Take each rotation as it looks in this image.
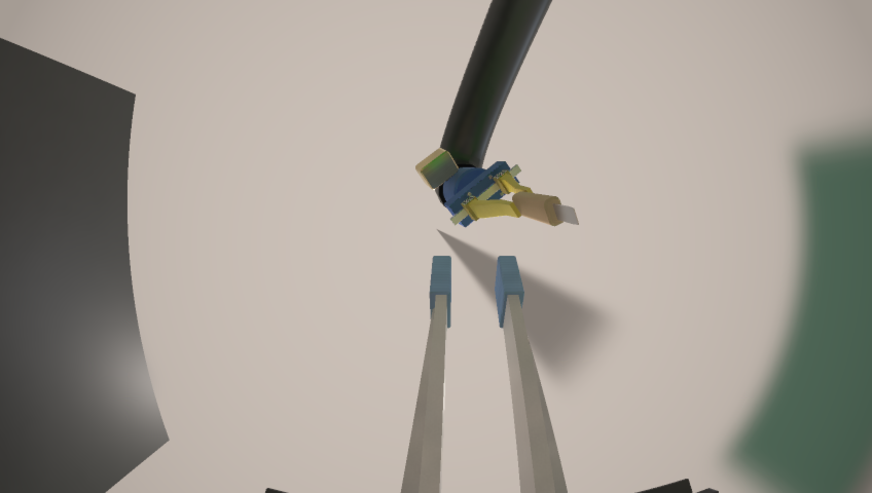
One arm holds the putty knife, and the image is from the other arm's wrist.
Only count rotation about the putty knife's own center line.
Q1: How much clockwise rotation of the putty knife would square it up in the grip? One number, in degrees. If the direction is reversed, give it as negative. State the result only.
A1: -15
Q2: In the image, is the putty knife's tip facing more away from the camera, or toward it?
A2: toward
